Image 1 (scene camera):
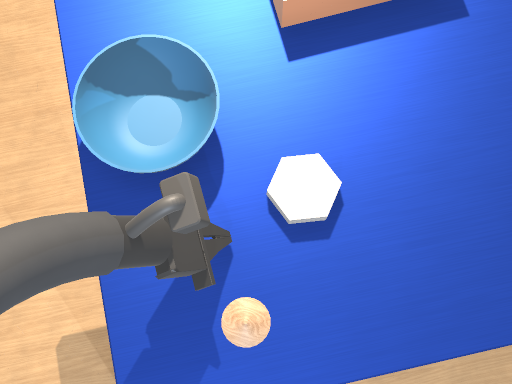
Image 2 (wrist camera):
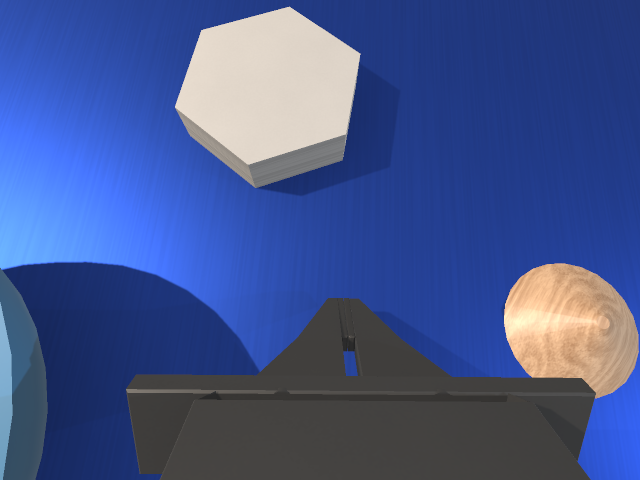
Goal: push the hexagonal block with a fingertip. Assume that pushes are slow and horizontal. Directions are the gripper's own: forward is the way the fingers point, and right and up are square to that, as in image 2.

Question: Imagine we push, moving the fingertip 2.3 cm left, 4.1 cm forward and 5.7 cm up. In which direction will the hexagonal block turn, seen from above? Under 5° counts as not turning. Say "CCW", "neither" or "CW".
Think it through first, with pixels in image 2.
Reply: The push goes from [342, 304] to [287, 140].
In image 2, it goes mostly up.
The center of mass is at [272, 95].
The push's line passes through the center of mass.
Pushing up, through the center of mass, slides it with almost no turn.
Answer: neither

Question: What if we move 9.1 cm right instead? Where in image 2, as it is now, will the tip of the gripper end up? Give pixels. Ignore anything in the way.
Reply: [584, 306]

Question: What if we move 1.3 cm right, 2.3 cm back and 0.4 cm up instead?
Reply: [388, 325]
